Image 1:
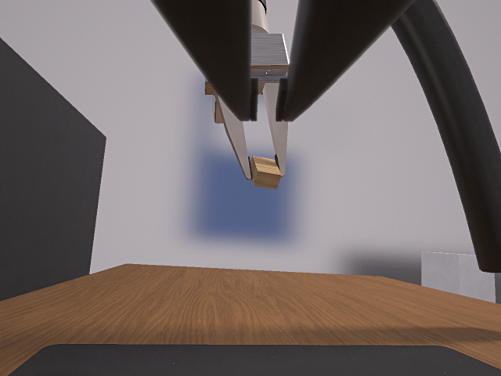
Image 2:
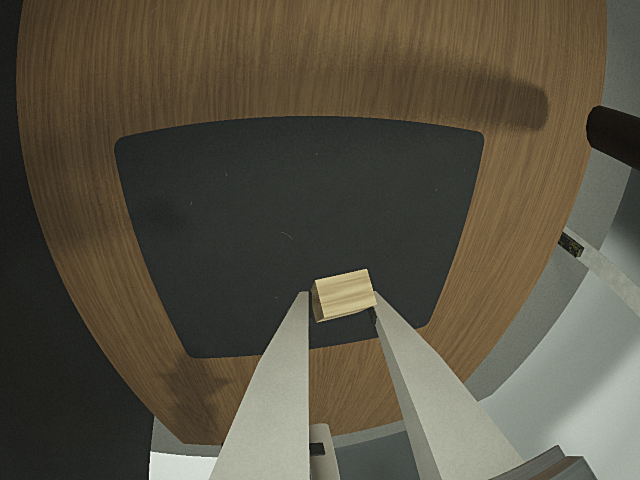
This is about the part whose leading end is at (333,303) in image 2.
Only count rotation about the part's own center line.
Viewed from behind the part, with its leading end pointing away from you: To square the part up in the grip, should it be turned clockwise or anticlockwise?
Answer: clockwise
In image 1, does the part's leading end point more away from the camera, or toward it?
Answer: toward
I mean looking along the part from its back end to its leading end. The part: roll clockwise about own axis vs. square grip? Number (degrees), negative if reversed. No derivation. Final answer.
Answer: -13.2
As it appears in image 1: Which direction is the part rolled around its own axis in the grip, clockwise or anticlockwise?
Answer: clockwise
